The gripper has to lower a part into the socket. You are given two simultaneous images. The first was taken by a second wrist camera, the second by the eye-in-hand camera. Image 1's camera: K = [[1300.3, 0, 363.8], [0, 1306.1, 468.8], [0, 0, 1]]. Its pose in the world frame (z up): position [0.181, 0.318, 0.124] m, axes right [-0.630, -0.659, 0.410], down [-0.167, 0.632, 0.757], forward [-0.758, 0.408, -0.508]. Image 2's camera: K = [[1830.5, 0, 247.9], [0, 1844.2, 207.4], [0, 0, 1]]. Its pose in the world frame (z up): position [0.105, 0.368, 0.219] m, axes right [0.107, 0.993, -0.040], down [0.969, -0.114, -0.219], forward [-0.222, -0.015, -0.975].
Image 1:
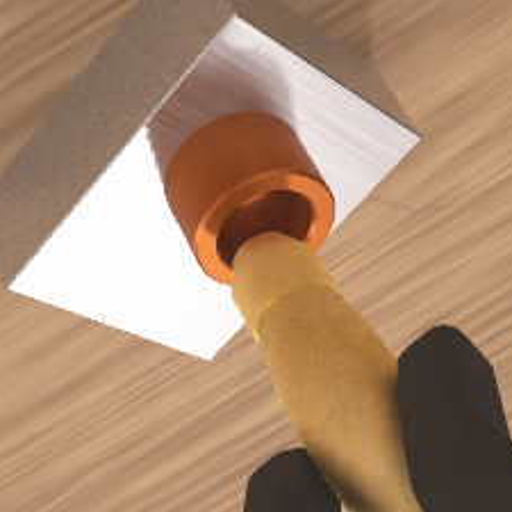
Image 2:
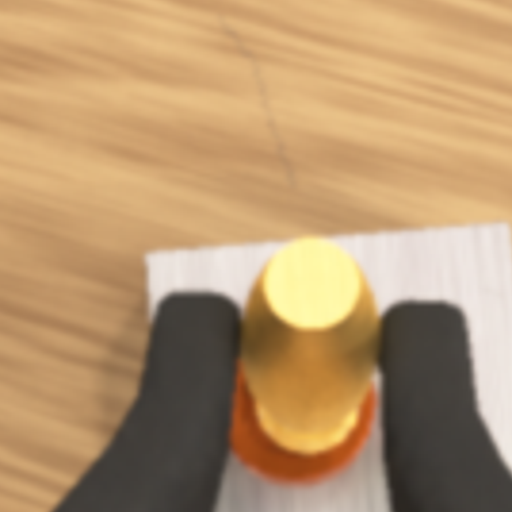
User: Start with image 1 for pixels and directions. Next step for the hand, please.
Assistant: Swing the part's back end 2.1 deg left and 8.5 deg closer to the camera, pivoting on its tip. Shift the part 1.8 mm right and 1.0 mm farther from the camera. Then slide it straight in.
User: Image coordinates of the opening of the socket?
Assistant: [267, 232]
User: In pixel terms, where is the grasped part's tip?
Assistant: [259, 252]
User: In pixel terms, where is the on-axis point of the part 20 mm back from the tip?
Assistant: [344, 392]
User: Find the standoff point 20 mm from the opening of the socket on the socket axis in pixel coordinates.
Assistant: [338, 360]
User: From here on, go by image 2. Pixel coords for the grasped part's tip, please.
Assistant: [307, 410]
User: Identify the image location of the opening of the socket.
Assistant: [295, 398]
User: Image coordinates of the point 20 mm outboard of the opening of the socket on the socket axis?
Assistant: [292, 373]
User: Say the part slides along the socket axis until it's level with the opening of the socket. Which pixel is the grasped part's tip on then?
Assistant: [307, 413]
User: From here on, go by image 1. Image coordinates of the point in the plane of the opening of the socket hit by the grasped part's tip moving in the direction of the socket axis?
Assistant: [250, 235]
